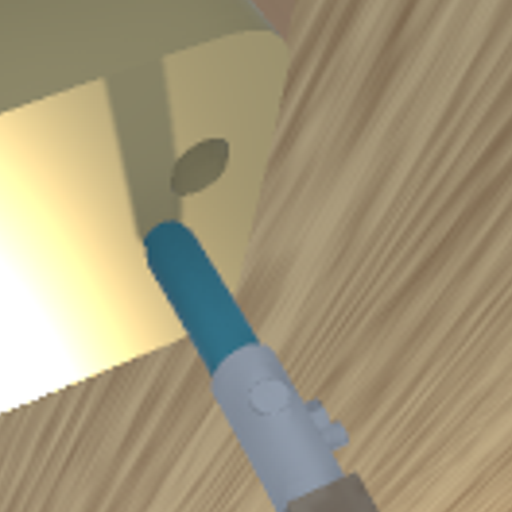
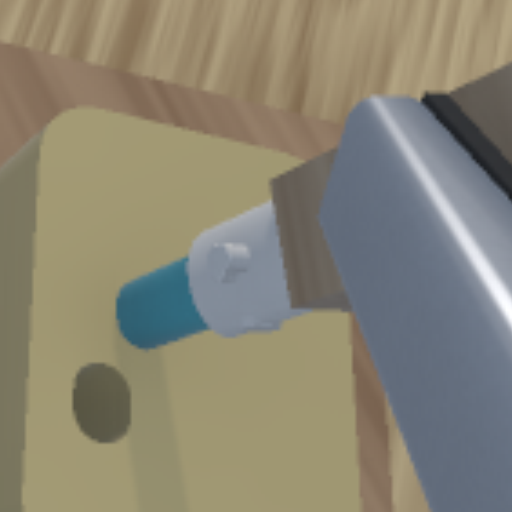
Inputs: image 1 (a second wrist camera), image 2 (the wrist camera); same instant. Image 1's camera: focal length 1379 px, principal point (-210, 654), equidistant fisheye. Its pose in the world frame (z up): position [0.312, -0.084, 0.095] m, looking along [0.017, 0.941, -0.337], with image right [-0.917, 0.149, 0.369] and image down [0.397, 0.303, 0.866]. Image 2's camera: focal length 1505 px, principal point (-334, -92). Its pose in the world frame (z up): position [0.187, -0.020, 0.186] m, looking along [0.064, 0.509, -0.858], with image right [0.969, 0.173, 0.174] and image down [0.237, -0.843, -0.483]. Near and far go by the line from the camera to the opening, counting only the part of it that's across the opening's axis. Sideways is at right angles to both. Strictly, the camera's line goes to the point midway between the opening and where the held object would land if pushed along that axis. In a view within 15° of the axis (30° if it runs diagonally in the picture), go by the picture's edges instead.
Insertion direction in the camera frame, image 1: [-0.37, -0.87, 0.34]
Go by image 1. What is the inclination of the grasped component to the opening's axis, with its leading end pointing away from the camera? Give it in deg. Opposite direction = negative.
+3
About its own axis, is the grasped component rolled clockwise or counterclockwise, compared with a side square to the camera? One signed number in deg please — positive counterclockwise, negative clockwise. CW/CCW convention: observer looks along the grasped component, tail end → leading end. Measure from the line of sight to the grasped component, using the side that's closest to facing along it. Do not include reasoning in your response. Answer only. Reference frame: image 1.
-12
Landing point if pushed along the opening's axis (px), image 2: (133, 318)
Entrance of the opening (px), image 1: (200, 167)
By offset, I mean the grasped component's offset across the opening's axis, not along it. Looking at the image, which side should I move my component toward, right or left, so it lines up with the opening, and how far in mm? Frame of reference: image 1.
Right, 7.4 mm
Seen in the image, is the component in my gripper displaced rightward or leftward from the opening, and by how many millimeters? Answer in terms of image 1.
Leftward, 7.4 mm
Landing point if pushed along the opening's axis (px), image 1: (162, 236)
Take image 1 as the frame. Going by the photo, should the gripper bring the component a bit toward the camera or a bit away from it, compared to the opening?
A bit toward the camera, 7.9 mm.
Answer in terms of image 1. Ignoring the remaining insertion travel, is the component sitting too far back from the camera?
Yes.
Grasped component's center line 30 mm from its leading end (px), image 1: (298, 471)
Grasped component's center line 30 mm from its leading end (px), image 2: (287, 256)
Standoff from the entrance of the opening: 0.4 mm
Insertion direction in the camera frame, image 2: [-0.17, 0.48, 0.86]
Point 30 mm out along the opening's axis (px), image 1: (360, 407)
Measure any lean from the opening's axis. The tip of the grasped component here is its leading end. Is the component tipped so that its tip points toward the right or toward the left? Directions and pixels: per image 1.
Its tip points toward the right.
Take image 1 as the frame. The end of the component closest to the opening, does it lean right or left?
It leans right.
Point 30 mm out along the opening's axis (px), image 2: (238, 338)
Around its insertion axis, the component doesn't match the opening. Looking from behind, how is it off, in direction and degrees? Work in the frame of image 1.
Counter-clockwise by 10°
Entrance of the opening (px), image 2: (102, 402)
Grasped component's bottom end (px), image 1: (163, 239)
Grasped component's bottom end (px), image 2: (134, 317)
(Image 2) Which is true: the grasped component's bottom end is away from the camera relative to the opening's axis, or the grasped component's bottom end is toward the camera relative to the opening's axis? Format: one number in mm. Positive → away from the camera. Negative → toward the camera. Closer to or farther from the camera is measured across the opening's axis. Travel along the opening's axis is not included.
+8.8
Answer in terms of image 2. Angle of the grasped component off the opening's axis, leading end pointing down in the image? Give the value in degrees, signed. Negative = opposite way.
-4
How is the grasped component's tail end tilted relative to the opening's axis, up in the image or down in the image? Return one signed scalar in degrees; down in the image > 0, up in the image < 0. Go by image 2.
+4
